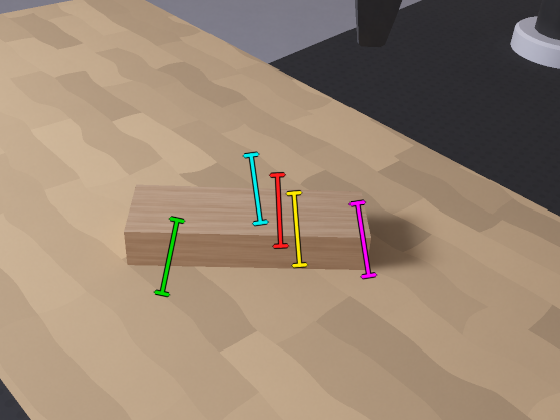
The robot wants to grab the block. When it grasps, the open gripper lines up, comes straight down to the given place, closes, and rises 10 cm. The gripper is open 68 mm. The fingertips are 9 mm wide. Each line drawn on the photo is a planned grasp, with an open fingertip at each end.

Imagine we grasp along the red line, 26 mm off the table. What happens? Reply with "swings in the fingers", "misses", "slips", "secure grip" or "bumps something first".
misses
